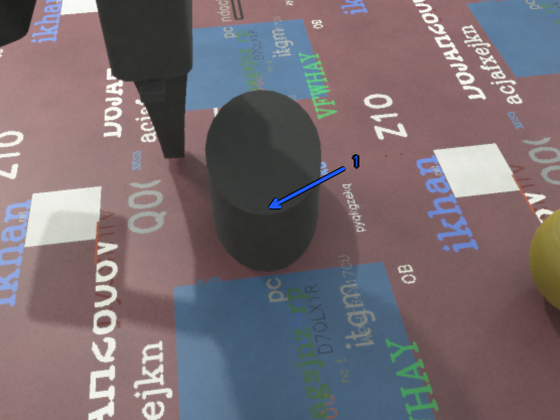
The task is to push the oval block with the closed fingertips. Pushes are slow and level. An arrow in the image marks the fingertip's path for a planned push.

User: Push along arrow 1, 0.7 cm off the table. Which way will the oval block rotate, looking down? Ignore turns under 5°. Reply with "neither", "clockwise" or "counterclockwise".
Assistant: clockwise

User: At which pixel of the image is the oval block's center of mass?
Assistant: (263, 176)

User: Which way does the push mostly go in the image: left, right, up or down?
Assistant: left

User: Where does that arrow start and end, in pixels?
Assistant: From (343, 168) to (270, 206)
